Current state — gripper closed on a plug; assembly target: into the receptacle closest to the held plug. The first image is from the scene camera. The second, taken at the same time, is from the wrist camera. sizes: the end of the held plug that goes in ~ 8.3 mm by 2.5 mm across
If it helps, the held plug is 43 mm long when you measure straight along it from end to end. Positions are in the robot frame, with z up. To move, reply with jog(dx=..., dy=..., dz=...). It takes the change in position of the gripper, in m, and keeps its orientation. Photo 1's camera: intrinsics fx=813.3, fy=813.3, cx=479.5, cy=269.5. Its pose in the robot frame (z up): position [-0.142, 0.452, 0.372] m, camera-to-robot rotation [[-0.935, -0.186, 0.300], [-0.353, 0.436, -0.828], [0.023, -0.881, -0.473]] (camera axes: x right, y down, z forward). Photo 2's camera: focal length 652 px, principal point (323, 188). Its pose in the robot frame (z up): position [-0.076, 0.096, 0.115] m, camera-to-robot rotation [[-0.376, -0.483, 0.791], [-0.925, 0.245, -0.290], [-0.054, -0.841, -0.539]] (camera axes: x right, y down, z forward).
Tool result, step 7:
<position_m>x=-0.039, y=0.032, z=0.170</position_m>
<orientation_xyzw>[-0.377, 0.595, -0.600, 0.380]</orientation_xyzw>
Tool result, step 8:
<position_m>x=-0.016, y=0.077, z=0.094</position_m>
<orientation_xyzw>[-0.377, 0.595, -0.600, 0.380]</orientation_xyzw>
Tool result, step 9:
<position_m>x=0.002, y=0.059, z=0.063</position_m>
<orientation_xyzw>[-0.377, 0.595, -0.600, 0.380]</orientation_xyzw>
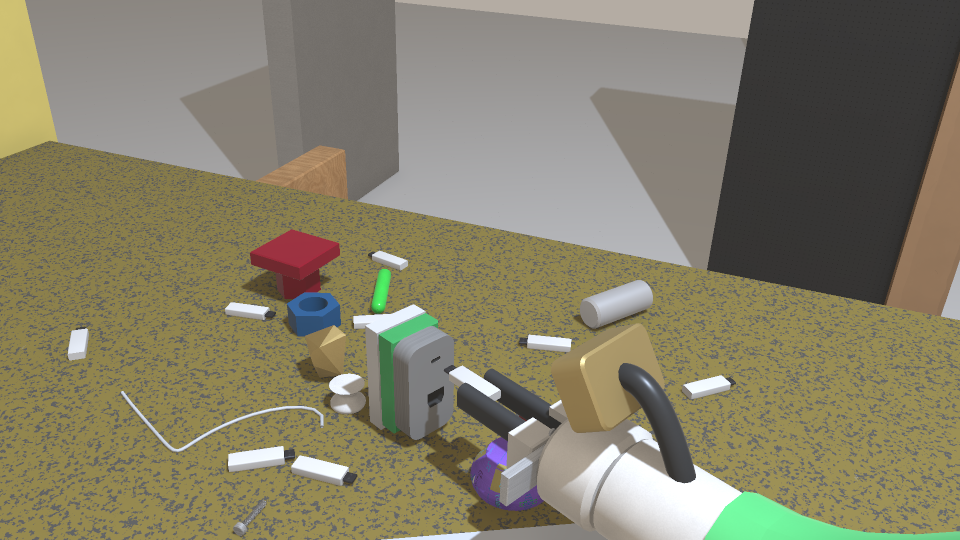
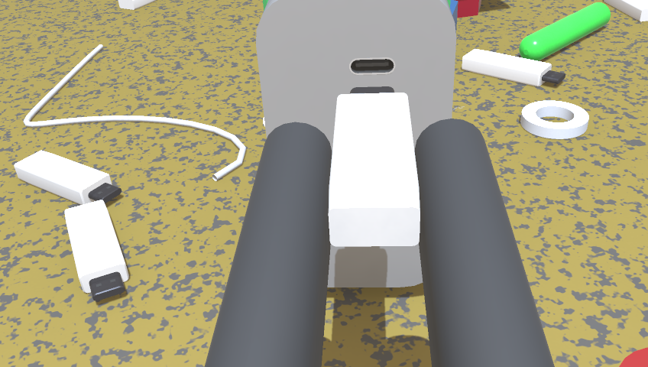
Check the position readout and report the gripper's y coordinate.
0.059
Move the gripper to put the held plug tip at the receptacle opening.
jog(dx=0.011, dy=-0.005, dz=0.000)
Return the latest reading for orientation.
[-0.377, 0.595, -0.600, 0.380]
